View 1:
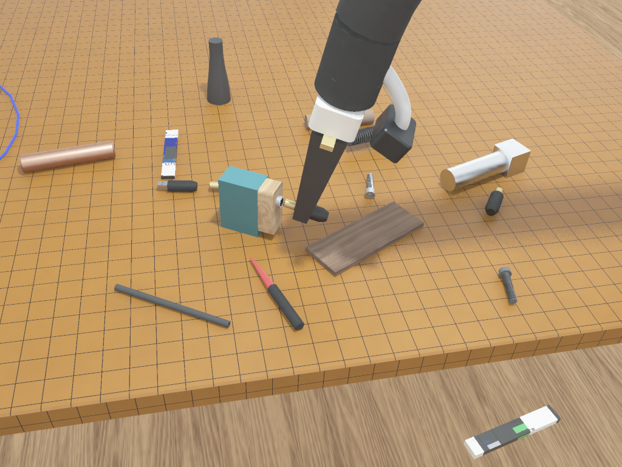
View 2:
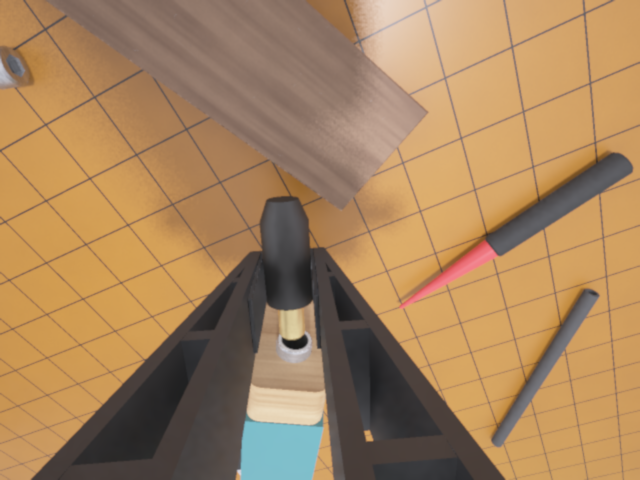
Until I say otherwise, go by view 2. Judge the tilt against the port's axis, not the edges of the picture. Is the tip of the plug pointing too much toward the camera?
Yes
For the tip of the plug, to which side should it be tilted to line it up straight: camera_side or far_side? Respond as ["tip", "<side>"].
["tip", "far_side"]
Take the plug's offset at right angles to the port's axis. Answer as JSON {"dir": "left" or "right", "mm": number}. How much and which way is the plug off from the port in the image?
{"dir": "left", "mm": 1.0}
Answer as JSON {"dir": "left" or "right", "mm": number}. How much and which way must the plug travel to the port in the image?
{"dir": "right", "mm": 1.0}
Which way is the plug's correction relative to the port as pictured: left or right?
Right
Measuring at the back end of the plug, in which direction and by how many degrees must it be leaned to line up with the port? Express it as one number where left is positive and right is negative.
-10°
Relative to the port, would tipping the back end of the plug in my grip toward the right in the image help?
Yes
